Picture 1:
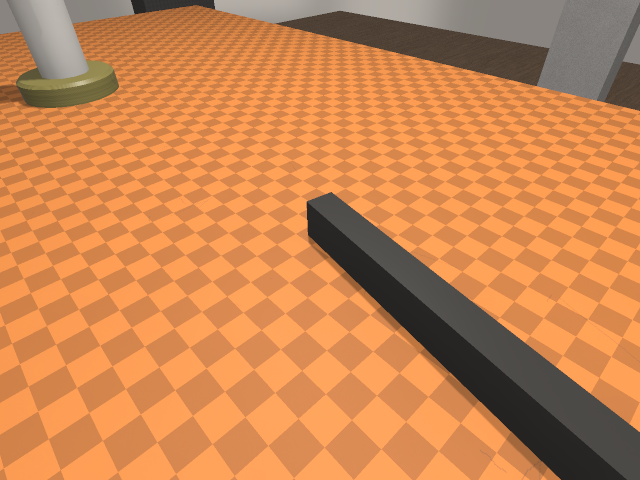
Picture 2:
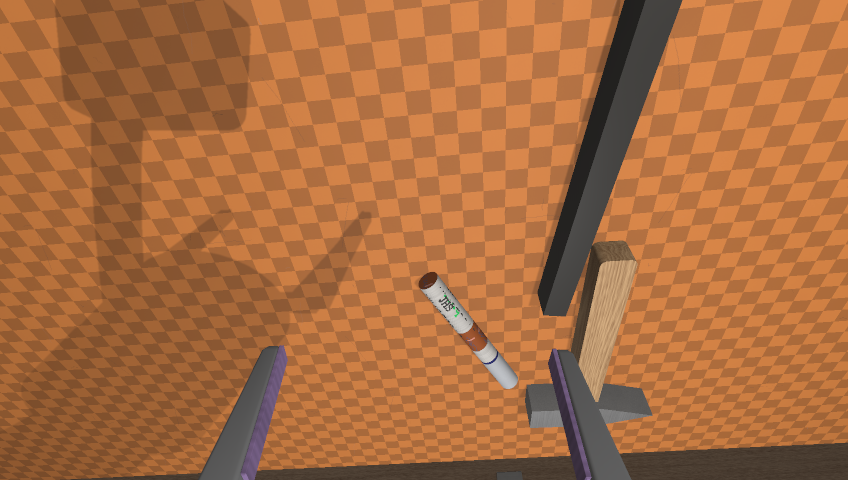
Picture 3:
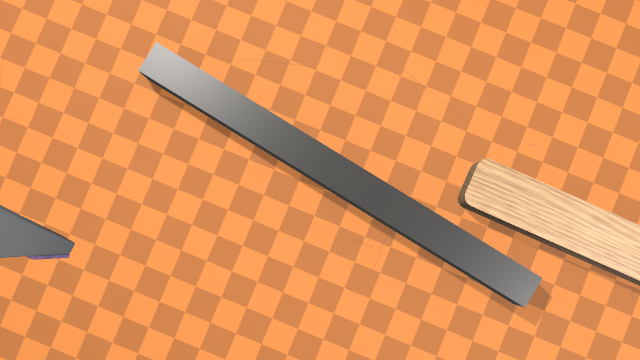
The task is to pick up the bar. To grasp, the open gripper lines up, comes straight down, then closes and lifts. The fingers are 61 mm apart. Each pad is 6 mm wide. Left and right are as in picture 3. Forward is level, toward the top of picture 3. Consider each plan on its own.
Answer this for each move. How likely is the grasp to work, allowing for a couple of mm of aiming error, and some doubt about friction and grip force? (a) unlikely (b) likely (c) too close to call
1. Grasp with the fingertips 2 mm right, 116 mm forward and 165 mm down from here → c
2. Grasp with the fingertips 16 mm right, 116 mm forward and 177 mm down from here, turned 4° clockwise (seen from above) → b
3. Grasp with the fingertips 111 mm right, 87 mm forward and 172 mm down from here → a
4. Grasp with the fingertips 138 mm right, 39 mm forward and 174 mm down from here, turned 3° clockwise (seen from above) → b
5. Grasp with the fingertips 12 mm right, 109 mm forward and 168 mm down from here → b
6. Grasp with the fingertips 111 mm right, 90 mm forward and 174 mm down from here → a
